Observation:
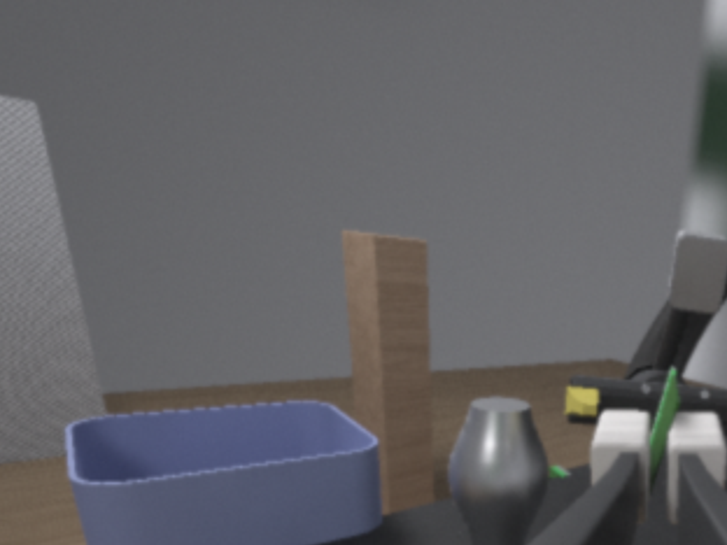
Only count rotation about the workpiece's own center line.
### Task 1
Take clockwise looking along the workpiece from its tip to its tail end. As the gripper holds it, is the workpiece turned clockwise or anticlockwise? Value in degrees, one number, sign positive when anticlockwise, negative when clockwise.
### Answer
15.0
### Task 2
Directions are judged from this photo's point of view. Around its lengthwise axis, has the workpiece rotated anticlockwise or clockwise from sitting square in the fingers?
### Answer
Clockwise
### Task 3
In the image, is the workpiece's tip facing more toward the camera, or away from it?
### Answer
Away
